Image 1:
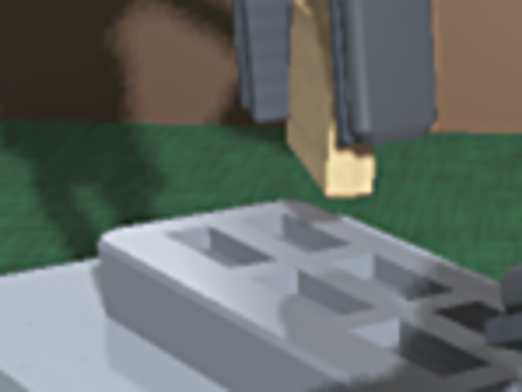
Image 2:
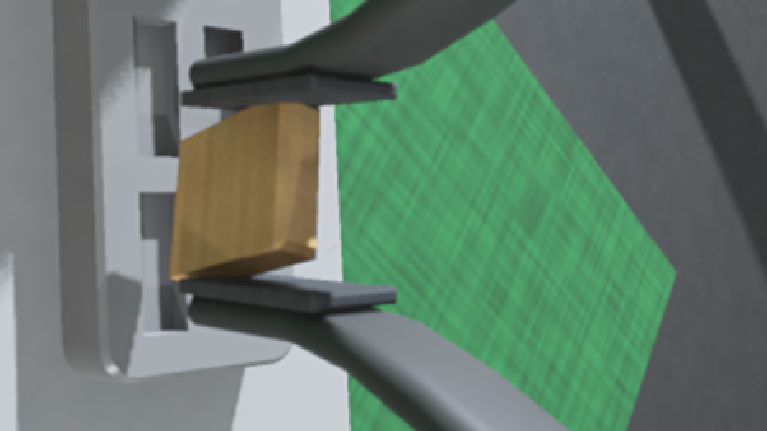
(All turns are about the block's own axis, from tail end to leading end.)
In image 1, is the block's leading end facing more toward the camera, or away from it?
Away
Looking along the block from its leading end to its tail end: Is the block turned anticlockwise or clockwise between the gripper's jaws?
Anticlockwise
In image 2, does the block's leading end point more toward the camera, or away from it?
Away
